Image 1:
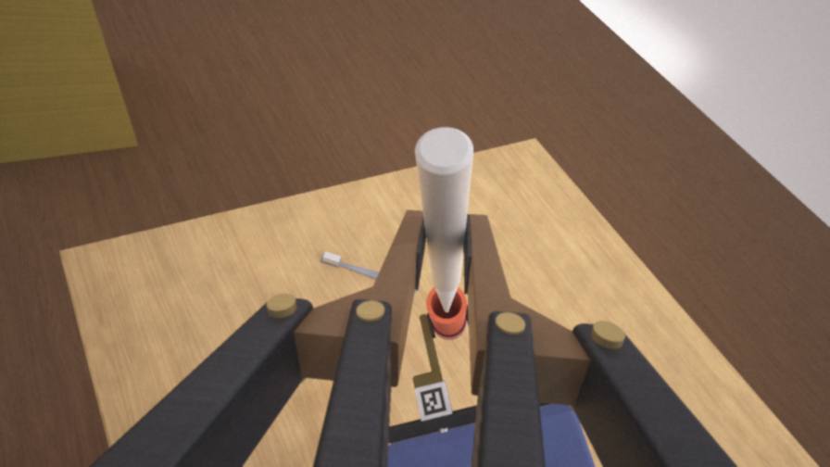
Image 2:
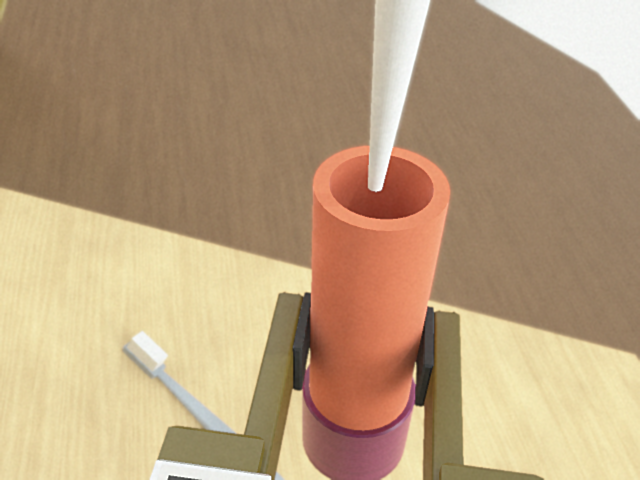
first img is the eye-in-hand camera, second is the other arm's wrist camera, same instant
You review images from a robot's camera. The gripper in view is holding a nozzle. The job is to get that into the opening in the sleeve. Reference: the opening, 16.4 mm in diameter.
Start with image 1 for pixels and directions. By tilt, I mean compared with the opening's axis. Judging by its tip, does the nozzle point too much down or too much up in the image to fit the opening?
down
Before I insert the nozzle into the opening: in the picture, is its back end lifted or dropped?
Lifted
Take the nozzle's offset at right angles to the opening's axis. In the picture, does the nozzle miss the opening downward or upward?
It misses downward in the picture.
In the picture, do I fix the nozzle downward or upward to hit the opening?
Fix it upward in the picture.
